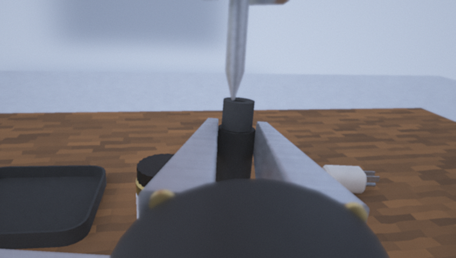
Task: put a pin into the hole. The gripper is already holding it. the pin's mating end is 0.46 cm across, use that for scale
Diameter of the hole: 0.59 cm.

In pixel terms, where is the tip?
(232, 99)
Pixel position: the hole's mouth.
(239, 100)
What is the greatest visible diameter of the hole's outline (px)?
14 px
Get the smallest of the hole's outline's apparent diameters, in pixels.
3 px
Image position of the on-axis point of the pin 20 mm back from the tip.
(238, 11)
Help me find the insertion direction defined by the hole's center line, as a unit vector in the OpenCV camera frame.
[-0.08, 0.96, 0.27]
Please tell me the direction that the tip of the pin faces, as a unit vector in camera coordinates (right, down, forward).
[-0.06, 0.96, 0.27]
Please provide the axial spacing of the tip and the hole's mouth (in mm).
12.0 mm
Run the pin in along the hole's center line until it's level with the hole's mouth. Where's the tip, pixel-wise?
(228, 147)
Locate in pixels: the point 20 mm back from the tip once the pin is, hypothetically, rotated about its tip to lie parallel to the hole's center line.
(240, 11)
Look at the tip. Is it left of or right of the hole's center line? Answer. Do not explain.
left
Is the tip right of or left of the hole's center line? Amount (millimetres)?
left, 1.9 mm
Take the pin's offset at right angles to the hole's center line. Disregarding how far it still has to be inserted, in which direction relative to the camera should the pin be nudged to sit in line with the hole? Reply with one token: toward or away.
away
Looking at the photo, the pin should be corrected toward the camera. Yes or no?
No
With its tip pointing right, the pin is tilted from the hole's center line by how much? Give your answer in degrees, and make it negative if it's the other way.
1
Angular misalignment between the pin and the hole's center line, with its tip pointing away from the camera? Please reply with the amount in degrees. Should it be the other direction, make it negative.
0
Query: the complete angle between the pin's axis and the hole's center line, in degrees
1°
